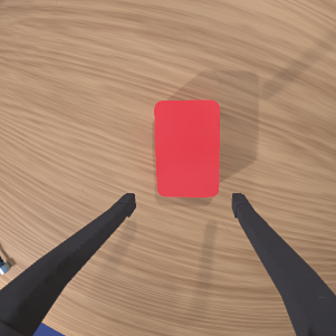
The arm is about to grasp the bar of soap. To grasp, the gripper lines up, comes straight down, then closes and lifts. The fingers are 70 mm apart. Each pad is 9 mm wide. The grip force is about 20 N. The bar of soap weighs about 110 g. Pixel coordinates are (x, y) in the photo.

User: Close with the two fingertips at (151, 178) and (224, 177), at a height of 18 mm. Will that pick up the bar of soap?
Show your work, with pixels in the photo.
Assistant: Way in: clear.
The fingers overlap it by 8 mm from their tips.
Width at the pads: 57 mm
Once gripped, the pads press on it head-on.
Weight: about 110 g
Center of mass: (188, 148), 28 mm horizontally from the middle of where it's gripped
The pads can hold that.
Answer: Yes.
